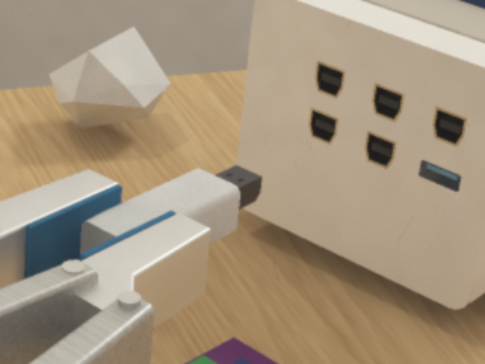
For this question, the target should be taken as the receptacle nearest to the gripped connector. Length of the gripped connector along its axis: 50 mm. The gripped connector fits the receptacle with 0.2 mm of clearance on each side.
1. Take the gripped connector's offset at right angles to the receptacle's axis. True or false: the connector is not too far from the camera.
True
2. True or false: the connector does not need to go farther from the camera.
False
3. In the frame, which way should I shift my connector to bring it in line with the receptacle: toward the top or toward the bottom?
top
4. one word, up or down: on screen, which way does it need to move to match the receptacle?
up
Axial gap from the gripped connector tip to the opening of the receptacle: 0.0661 m
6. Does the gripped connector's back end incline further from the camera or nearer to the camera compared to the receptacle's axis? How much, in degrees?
0 degrees
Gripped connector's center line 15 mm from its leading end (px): (208, 203)
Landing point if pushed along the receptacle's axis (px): (400, 109)
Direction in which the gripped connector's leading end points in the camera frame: [0.68, -0.30, 0.67]
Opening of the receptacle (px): (387, 103)
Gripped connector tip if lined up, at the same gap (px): (234, 176)
